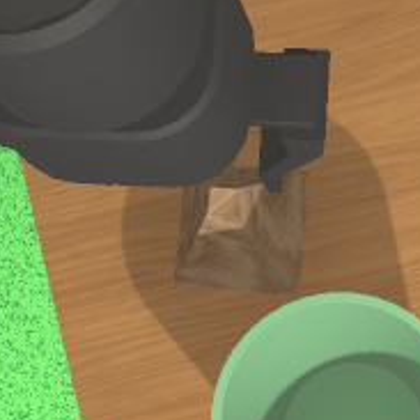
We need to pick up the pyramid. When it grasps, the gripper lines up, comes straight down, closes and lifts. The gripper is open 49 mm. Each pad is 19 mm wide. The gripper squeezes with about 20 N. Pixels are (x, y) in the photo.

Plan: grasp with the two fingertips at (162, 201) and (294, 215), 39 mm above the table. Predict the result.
It's held firmly, and lifts cleanly.
